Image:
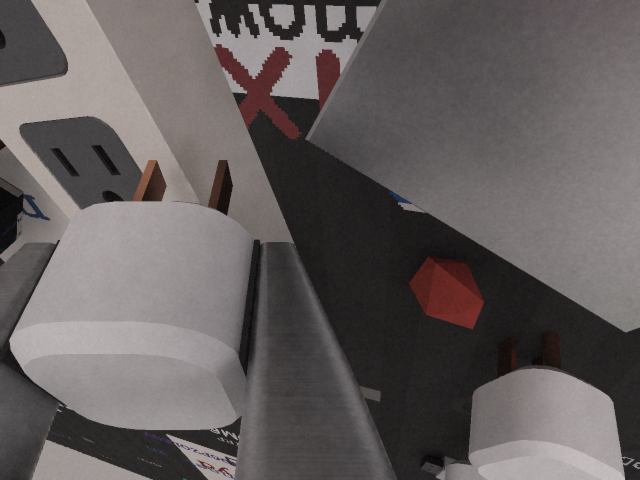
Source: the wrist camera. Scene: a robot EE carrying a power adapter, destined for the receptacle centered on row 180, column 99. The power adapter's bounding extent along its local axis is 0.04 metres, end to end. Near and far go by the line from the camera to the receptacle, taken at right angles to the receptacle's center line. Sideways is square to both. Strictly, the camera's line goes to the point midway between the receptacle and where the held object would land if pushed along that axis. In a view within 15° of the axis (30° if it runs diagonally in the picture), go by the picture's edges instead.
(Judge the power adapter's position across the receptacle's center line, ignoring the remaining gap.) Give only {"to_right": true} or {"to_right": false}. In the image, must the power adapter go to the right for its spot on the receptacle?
{"to_right": false}
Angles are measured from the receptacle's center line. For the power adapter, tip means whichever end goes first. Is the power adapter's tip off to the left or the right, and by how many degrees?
The left, 15°
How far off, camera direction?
24.7 mm too close to the camera.
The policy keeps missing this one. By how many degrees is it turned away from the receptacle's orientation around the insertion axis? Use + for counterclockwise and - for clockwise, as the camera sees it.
-15°
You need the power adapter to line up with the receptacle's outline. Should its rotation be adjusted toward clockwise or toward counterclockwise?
It should be adjusted toward counterclockwise.
